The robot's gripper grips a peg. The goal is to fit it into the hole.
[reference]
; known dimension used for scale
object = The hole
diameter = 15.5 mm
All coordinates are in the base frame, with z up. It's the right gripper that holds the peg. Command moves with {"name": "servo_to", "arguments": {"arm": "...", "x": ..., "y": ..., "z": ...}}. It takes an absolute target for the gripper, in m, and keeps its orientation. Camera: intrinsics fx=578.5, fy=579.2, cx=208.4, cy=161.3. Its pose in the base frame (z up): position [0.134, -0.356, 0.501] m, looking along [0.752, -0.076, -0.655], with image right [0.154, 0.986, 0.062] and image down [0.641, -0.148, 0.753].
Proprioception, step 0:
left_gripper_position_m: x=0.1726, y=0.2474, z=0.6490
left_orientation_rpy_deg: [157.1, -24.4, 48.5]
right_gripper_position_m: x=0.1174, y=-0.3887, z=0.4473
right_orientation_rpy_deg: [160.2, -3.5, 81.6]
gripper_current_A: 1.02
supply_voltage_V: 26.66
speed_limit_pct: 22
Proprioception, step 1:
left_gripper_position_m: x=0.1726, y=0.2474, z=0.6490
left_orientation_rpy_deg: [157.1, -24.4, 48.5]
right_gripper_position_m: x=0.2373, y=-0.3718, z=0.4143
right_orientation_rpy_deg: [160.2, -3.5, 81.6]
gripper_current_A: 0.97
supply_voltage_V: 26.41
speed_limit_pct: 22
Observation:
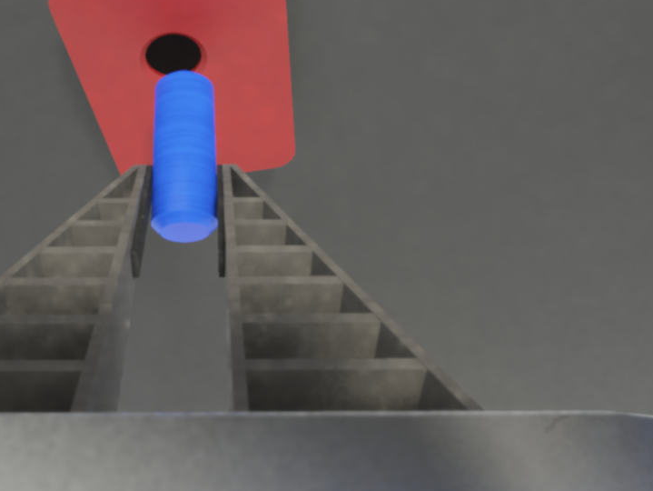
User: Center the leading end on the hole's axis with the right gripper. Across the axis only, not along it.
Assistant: {"name": "servo_to", "arguments": {"arm": "right", "x": 0.2395, "y": -0.3748, "z": 0.4143}}
